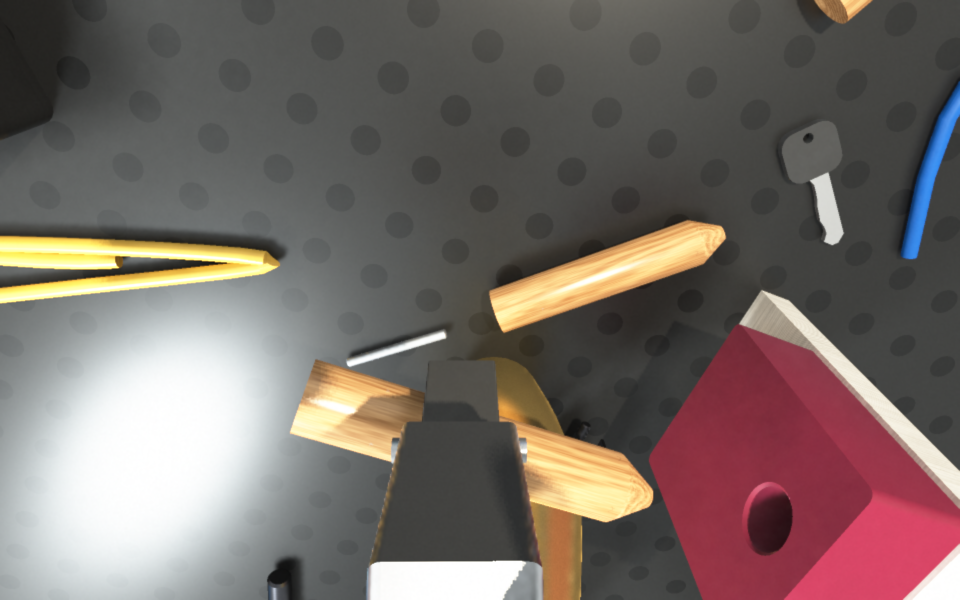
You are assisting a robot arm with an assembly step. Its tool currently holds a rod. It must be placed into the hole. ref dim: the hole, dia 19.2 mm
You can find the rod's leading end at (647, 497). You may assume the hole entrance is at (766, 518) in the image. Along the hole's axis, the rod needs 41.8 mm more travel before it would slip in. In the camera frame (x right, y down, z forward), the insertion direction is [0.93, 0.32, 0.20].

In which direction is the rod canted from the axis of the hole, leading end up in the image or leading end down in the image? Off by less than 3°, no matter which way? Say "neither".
neither

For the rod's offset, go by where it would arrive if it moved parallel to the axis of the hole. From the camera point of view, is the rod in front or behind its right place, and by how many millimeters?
In front, 4.9 mm

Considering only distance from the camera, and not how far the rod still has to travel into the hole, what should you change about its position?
Move it farther from the camera

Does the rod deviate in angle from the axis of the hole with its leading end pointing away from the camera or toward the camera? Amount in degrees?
0.0°

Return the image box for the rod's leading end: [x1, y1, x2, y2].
[641, 486, 653, 507]

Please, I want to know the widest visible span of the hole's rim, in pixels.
67 px

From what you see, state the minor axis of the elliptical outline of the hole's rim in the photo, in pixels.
45 px

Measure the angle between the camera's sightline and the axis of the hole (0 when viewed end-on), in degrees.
51.3°

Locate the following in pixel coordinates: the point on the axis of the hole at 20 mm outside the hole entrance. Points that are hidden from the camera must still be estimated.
(708, 500)

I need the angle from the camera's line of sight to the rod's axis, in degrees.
60.2°

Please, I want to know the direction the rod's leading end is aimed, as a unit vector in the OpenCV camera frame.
[0.93, 0.32, 0.20]

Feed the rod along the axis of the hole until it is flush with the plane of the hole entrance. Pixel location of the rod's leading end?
(775, 534)
